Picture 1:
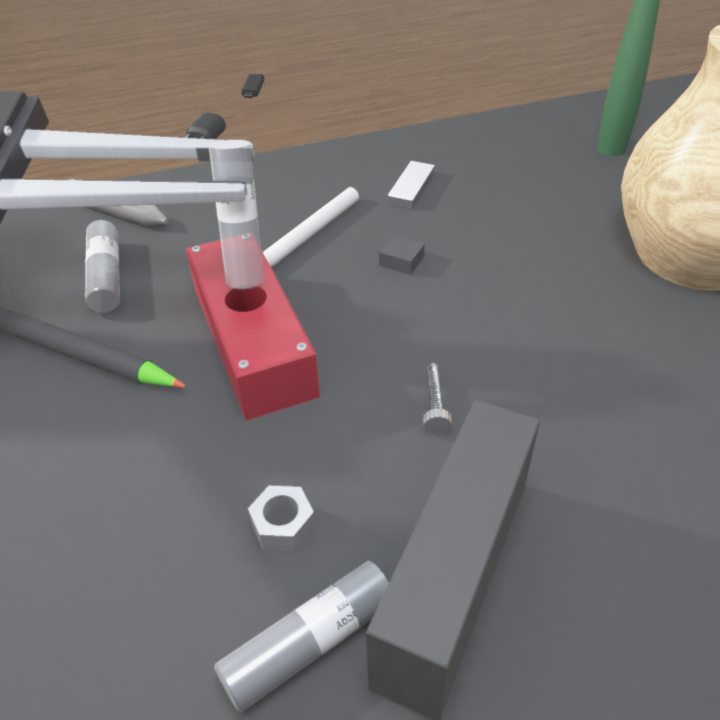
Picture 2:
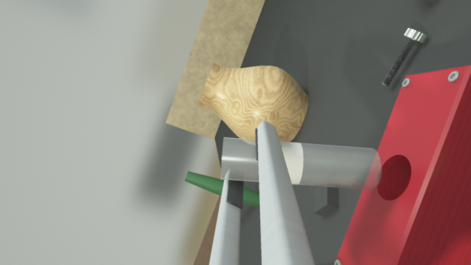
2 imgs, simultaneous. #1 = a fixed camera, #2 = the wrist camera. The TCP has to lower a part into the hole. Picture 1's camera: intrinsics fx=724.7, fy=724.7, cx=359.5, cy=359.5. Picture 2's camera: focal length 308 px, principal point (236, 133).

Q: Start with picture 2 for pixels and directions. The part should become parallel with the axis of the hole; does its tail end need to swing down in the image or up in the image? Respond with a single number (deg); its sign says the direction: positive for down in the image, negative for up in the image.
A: -16

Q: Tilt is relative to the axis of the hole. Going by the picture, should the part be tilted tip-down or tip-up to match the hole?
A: tip-down

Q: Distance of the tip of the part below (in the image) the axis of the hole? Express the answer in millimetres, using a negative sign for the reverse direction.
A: -0.4

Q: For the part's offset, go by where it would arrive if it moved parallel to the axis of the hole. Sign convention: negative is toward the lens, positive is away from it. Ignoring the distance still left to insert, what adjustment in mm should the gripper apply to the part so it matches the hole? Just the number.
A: -1.2

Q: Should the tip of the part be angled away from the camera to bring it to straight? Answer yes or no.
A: yes

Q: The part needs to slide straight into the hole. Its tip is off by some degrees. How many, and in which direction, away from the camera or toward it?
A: 6 degrees, toward the camera.

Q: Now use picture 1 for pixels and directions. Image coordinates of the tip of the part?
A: (245, 282)

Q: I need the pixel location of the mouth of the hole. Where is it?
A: (245, 298)

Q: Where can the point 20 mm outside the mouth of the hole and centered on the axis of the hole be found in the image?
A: (240, 269)

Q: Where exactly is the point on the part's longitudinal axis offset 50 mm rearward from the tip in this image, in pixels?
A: (234, 190)

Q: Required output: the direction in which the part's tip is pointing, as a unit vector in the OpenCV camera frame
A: [0.03, 0.88, 0.48]

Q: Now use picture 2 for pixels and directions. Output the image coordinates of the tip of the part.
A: (372, 169)

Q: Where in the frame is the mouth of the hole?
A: (392, 177)

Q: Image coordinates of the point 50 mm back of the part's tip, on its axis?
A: (270, 161)

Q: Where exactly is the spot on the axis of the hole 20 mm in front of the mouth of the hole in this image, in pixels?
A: (356, 164)

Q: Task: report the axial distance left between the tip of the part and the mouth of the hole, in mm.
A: 10.6 mm

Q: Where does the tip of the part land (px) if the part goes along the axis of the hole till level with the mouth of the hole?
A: (391, 175)

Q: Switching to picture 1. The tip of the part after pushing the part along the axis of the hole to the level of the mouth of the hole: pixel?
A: (247, 298)
